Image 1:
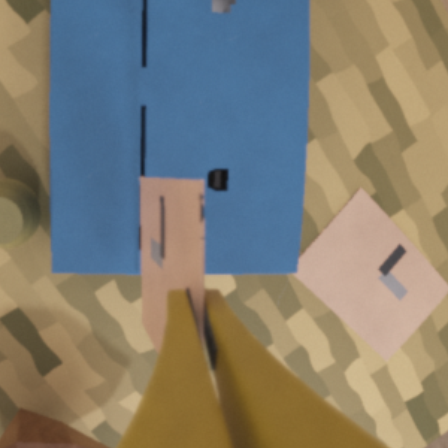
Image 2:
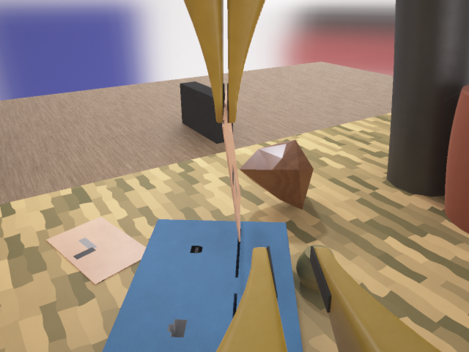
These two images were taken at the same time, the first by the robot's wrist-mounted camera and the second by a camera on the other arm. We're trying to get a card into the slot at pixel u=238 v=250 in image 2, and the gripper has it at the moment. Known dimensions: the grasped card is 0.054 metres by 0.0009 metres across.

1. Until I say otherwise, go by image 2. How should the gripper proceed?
Swing the card's rear end 6.4° right and 7.9° farther from the camera, pivoting on its tip. Shift the card 0.8 mm left and 25.0 mm closer to the camera. Then guide it straight in.
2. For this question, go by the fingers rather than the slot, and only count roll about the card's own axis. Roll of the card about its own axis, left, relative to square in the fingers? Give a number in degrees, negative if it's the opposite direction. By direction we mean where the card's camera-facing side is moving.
-1.1
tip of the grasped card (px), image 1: (142, 251)
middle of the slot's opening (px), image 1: (142, 178)
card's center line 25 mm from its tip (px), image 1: (153, 263)
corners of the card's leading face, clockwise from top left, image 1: (139, 181), (142, 181), (144, 319), (141, 319)
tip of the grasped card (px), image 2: (239, 216)
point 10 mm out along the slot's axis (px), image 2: (238, 238)
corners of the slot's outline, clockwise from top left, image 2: (238, 228), (241, 228), (238, 276), (235, 276)
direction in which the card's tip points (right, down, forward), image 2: [0.11, 0.83, 0.55]
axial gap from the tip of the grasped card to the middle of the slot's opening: 11.8 mm
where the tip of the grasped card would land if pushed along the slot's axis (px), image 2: (239, 230)
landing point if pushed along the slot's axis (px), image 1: (141, 243)
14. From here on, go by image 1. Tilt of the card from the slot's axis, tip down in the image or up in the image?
down
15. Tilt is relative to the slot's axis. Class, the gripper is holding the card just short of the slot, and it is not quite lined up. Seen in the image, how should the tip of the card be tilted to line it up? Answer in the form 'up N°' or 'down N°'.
up 8.0°
